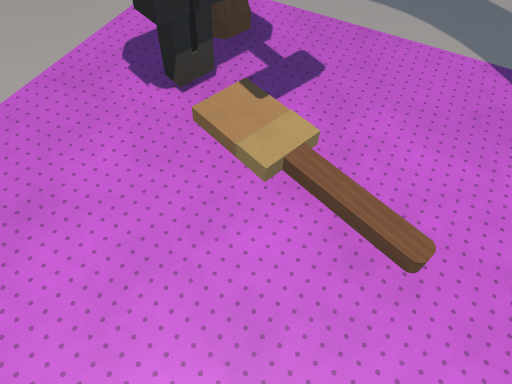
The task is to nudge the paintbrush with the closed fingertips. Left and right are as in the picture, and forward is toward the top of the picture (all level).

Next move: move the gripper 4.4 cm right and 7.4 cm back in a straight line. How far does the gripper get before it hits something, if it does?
About 2.7 cm
